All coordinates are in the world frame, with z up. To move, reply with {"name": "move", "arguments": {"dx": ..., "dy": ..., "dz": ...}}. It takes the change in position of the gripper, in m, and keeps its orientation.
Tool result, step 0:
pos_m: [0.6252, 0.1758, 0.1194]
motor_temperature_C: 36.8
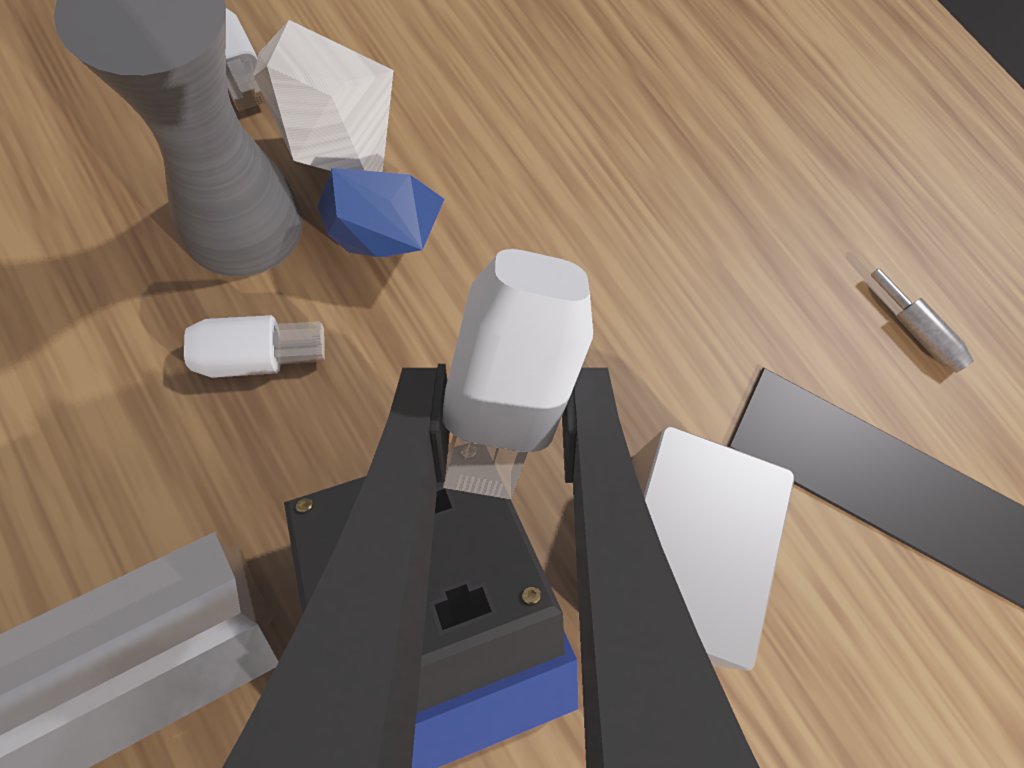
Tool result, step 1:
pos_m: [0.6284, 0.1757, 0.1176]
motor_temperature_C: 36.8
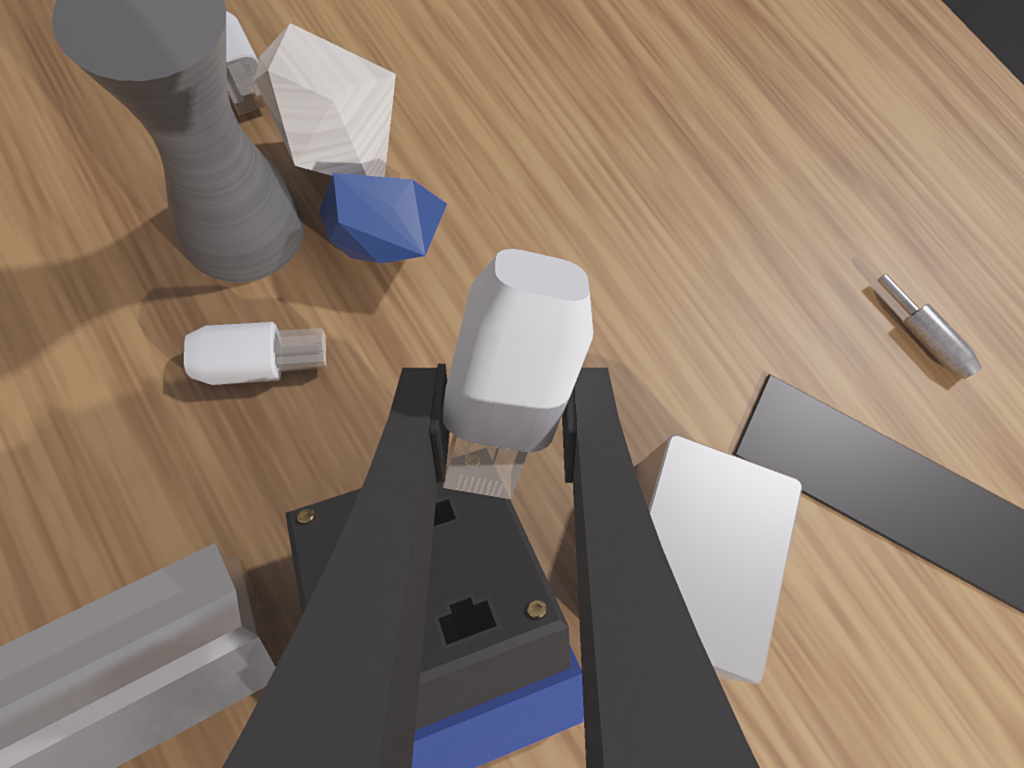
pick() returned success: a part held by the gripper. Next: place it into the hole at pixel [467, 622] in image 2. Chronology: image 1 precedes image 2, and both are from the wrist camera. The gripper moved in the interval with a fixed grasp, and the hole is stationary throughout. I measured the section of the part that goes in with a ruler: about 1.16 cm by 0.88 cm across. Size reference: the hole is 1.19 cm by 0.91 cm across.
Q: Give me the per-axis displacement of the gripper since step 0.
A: [0.0032, -0.0001, -0.0018]
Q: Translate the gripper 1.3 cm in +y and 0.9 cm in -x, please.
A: {"name": "move", "arguments": {"dx": -0.0090, "dy": 0.0130, "dz": 0.0000}}
